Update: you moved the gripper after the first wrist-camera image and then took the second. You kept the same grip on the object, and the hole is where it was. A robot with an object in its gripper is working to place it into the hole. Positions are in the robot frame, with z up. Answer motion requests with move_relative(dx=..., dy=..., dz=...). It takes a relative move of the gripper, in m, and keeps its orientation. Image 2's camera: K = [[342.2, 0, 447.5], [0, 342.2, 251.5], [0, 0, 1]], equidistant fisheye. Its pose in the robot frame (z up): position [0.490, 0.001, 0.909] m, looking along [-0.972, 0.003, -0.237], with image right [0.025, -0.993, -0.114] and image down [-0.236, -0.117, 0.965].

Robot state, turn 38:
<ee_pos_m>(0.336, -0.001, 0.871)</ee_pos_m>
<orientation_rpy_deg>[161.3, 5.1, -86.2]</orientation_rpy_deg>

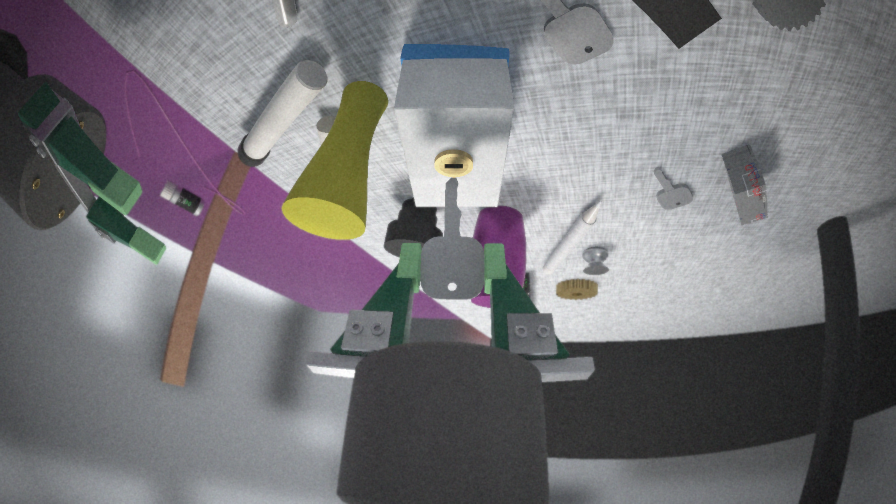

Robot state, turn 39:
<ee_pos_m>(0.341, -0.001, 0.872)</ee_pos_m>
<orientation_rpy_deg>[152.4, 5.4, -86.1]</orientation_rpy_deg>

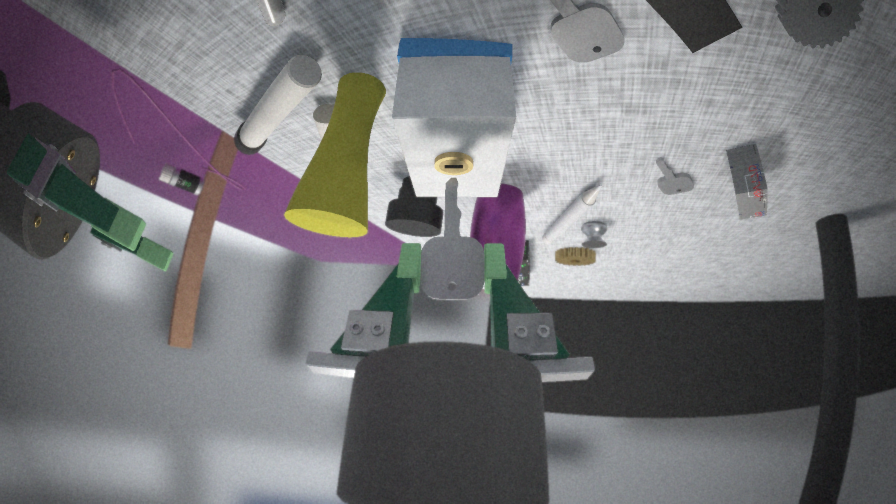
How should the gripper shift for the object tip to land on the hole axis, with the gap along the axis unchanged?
move_relative(dx=0.005, dy=0.000, dz=0.000)

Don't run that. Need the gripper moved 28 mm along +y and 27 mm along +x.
move_relative(dx=0.027, dy=0.028, dz=0.000)
